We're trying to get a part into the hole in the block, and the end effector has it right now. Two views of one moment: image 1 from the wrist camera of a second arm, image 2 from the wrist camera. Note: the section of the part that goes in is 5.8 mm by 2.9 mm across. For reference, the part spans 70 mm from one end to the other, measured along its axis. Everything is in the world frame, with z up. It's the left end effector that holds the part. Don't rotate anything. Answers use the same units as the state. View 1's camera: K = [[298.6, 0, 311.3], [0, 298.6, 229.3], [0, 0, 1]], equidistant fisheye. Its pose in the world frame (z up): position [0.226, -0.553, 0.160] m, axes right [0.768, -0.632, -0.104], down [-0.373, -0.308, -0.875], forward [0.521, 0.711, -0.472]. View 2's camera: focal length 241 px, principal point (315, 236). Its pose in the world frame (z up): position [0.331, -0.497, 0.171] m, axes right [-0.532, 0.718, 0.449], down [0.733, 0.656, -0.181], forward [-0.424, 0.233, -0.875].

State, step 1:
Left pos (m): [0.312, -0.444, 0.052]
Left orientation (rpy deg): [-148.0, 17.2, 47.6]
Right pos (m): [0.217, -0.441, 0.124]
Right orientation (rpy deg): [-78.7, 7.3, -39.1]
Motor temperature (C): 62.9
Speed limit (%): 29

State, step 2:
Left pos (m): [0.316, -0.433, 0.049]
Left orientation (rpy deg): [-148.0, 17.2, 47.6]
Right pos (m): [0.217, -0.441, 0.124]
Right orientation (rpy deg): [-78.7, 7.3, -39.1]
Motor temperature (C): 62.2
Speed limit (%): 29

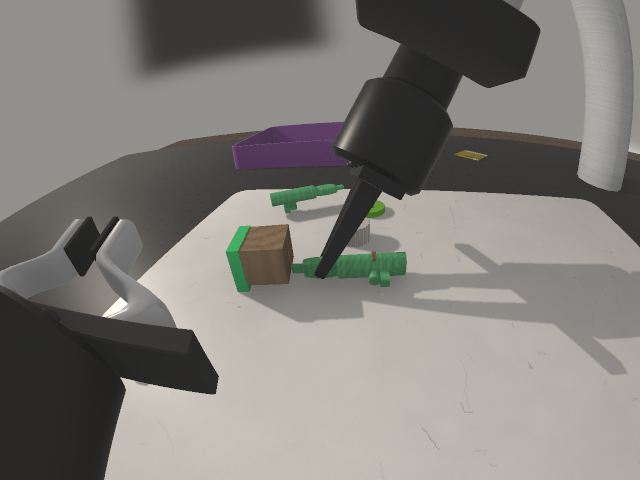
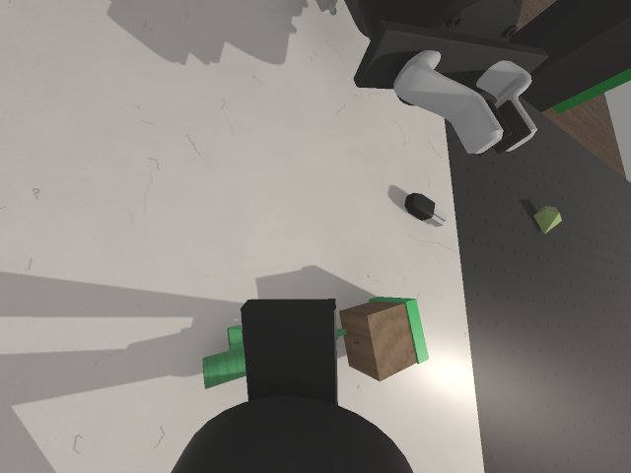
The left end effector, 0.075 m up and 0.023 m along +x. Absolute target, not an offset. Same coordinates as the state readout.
[0.339, -0.433, 0.124]
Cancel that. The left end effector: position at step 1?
[0.312, -0.444, 0.052]
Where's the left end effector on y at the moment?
-0.433 m
